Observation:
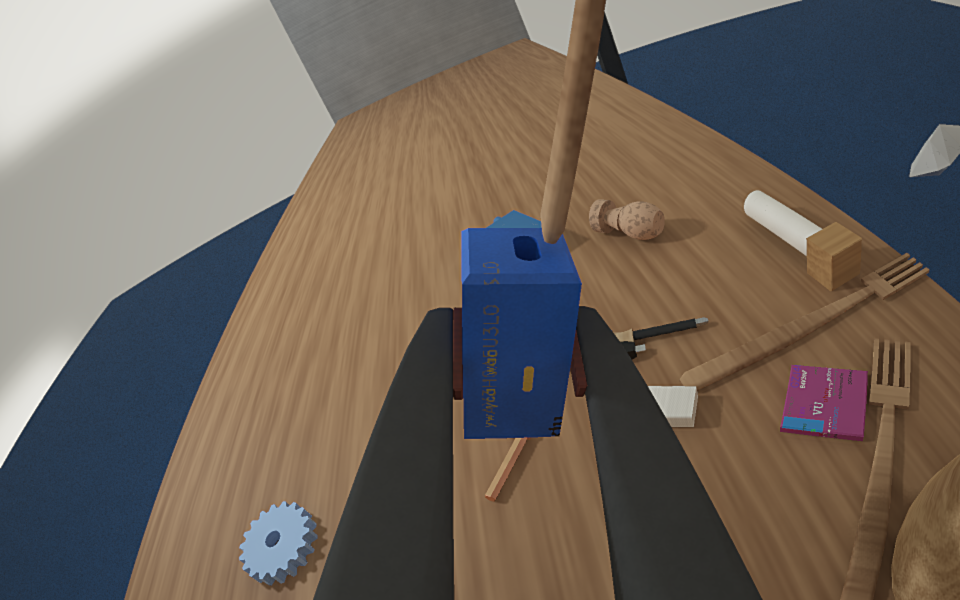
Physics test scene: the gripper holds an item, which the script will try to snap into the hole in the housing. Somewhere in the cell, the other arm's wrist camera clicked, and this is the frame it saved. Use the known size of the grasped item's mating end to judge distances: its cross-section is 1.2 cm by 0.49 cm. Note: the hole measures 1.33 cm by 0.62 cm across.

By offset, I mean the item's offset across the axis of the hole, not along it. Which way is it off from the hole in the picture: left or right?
Right
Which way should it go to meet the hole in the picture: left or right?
Left
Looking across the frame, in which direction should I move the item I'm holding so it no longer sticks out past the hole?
To the left.
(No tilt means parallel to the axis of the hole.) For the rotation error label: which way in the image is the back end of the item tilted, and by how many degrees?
Right, 5.7°
